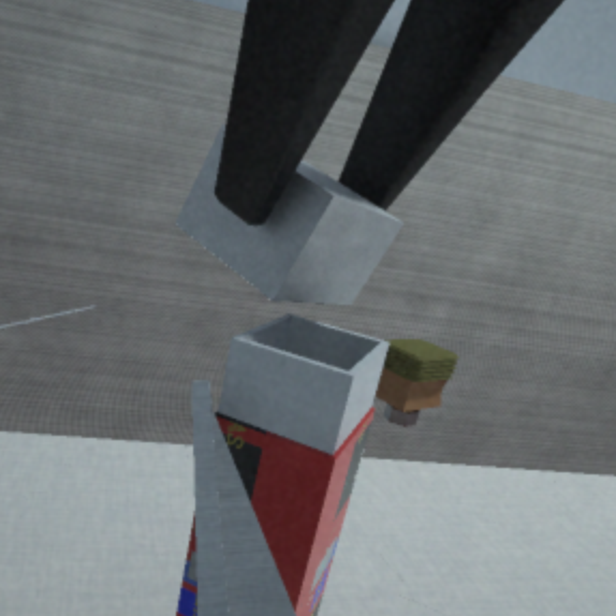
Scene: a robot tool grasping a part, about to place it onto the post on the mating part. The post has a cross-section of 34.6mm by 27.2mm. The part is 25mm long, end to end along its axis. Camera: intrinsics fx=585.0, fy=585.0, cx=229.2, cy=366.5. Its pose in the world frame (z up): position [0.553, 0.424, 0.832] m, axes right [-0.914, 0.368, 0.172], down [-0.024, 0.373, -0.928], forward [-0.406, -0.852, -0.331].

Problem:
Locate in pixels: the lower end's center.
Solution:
(268, 267)
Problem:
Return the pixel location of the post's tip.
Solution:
(316, 340)
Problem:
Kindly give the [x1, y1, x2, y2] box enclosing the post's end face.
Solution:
[231, 313, 389, 376]
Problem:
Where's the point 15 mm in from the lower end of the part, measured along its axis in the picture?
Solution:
(298, 214)
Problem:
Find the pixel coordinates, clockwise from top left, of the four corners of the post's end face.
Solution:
(231, 337), (288, 313), (389, 342), (353, 376)
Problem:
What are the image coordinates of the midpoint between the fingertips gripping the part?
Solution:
(298, 217)
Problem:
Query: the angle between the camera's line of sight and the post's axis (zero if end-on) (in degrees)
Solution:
75
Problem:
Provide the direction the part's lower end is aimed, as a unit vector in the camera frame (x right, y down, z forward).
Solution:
[-0.46, 0.79, 0.40]
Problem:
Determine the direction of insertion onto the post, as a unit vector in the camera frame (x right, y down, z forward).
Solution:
[-0.17, 0.93, 0.33]
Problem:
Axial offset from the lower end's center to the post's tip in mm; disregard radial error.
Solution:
11.4 mm
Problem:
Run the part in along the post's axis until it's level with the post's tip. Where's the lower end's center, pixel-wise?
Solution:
(259, 310)
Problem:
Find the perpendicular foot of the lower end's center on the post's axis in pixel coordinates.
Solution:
(327, 292)
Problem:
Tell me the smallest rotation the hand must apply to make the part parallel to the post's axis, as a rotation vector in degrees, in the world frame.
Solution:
[12, 14, 0]
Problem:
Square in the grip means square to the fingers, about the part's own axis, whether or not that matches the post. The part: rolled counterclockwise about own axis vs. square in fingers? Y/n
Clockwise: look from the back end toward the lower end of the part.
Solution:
yes
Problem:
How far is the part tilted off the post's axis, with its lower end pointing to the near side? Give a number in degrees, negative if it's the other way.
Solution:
-4
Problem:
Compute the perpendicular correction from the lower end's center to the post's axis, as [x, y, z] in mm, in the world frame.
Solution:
[-4.2, 22.6, 0.0]
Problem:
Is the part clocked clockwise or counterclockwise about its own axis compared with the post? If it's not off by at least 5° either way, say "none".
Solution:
clockwise
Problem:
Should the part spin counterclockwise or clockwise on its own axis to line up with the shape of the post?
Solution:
counterclockwise
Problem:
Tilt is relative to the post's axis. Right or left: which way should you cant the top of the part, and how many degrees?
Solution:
Left, 18 degrees
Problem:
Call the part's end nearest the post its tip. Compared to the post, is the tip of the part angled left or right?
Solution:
Left.
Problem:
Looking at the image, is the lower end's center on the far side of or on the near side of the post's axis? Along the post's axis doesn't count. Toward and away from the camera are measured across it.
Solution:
far side
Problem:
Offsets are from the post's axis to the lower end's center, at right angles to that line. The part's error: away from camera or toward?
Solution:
Away from the camera.
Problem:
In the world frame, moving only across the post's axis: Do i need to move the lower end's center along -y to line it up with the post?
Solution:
no
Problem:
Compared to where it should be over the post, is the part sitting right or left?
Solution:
left
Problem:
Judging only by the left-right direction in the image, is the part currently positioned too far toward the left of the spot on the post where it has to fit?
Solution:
Yes
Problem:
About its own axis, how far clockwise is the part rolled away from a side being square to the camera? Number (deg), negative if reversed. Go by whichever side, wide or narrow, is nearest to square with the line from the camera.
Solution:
30
